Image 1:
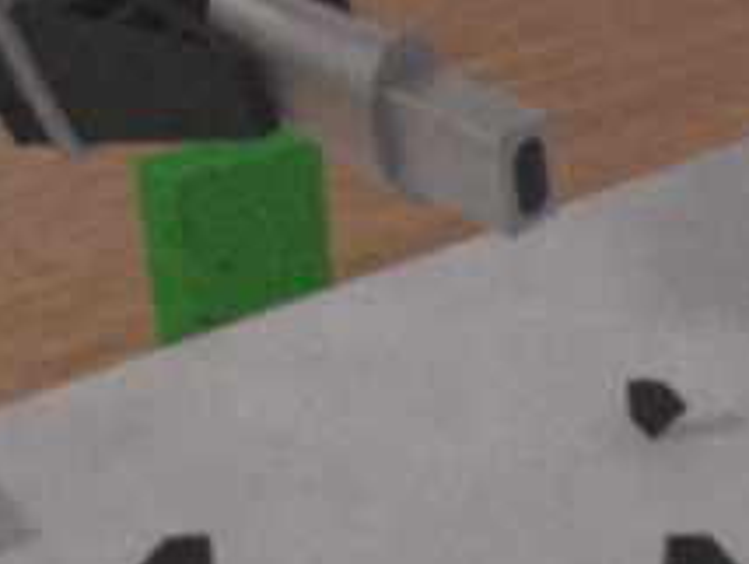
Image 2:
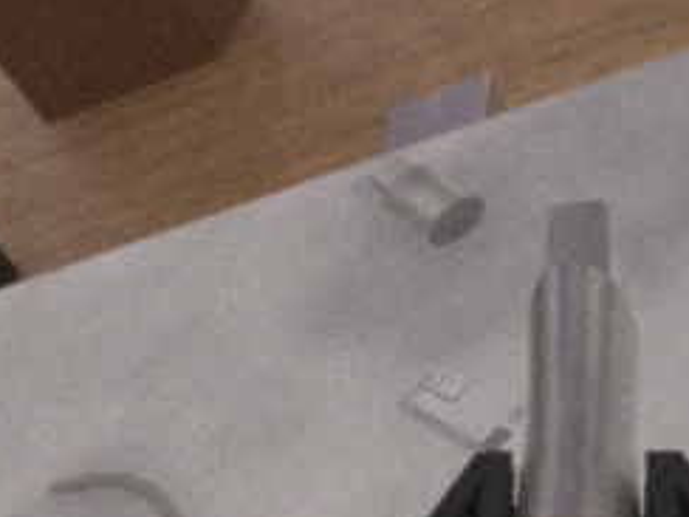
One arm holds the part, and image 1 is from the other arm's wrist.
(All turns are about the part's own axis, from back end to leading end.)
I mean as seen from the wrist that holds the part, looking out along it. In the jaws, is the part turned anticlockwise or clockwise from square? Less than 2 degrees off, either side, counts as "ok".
Anticlockwise
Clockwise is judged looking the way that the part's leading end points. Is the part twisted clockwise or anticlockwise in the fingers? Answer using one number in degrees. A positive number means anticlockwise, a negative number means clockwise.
9.7
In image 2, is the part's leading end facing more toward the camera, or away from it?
Away
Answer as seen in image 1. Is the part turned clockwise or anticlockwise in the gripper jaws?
Clockwise
